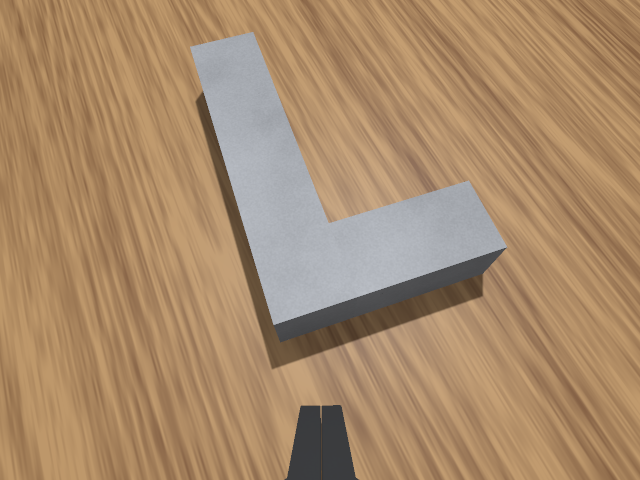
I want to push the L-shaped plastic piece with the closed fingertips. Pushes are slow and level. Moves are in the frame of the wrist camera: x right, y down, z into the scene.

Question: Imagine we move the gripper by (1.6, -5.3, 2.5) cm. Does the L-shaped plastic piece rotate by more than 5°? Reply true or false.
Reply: true
